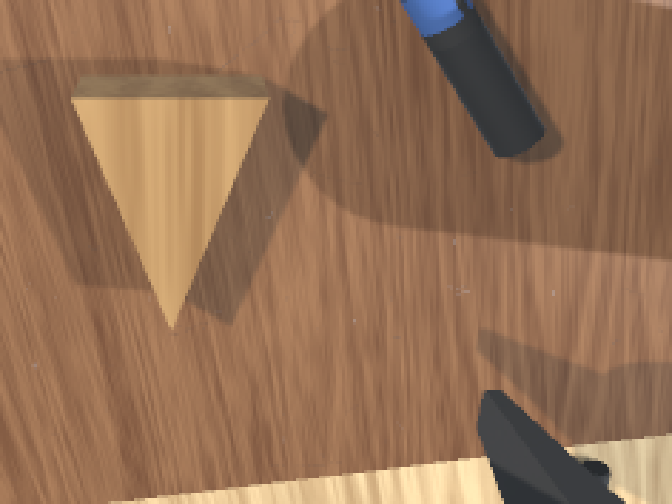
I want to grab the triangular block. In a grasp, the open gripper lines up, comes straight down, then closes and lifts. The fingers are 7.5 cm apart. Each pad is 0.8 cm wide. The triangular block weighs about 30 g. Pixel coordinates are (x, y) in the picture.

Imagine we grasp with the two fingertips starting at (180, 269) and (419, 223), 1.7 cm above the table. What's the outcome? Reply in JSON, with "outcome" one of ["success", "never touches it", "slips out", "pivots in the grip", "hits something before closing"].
{"outcome": "hits something before closing"}
